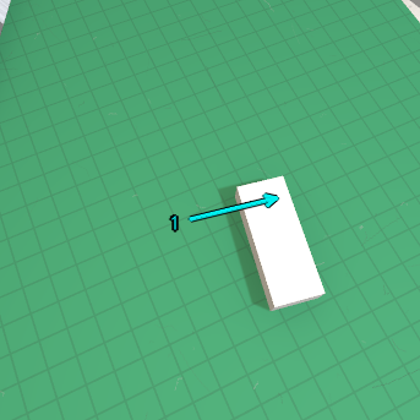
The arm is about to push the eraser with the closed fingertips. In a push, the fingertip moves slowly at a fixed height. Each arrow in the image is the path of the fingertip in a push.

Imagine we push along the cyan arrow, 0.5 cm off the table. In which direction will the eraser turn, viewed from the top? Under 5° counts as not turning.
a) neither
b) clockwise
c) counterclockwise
b
